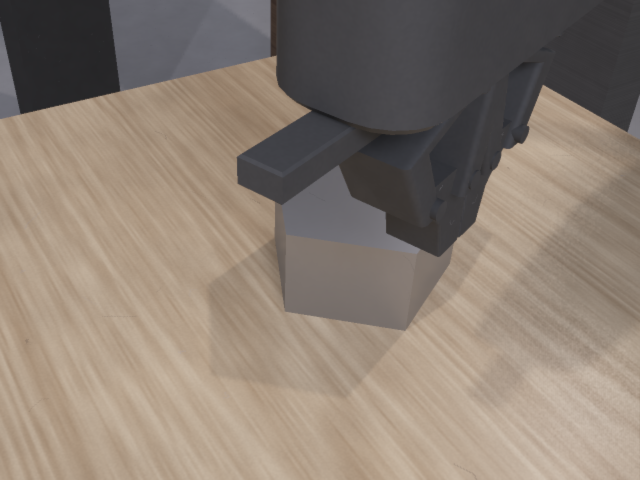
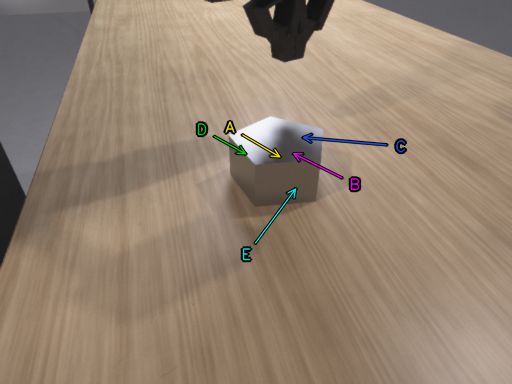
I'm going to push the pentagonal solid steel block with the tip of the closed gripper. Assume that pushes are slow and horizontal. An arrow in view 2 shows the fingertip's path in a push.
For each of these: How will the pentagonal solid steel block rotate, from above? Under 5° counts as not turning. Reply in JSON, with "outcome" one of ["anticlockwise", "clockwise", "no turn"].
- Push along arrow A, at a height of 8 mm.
{"outcome": "clockwise"}
